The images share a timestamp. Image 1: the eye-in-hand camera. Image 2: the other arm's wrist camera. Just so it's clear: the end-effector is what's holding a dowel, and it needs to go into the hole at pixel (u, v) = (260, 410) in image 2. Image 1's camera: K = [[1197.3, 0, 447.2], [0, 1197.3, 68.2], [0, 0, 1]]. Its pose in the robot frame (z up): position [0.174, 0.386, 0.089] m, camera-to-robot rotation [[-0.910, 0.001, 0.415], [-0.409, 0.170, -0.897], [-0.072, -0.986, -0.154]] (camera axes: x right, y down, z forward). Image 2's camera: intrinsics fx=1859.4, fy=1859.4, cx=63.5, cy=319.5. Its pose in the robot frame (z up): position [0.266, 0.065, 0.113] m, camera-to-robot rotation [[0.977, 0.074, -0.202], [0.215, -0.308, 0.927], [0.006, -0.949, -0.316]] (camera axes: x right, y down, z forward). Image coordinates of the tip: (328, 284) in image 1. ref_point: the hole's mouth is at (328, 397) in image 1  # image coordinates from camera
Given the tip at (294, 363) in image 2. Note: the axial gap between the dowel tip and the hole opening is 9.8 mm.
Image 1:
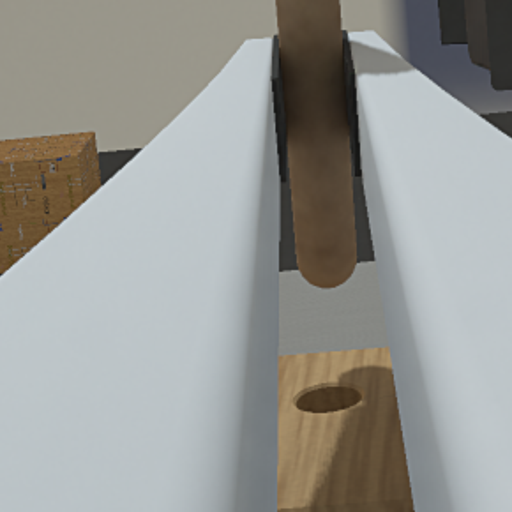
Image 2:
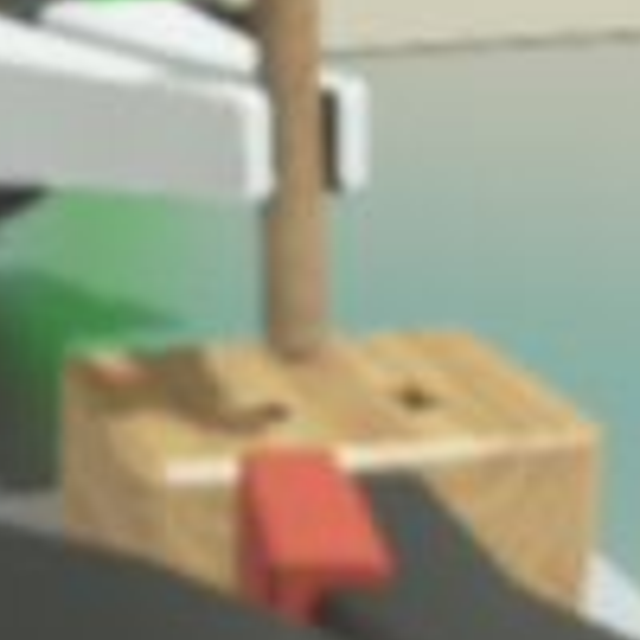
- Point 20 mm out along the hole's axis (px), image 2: (267, 250)

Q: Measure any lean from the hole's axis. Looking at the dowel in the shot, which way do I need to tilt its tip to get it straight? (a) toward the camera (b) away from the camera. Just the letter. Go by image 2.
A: b

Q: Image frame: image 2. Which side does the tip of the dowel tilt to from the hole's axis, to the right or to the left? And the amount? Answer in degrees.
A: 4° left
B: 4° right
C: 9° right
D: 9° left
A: B

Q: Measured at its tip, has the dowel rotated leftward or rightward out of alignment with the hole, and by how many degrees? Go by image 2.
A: Rightward, 4°
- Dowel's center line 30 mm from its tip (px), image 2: (287, 97)
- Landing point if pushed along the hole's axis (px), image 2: (290, 444)
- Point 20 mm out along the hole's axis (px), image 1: (313, 230)

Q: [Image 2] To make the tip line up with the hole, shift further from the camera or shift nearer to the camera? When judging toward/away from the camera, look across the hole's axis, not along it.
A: Further
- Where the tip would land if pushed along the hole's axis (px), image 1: (335, 360)

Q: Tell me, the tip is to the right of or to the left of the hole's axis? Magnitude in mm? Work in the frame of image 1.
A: Right, 1.3 mm

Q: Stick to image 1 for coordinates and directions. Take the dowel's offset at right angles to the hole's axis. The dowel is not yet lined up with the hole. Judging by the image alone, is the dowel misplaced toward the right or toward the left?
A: Toward the right
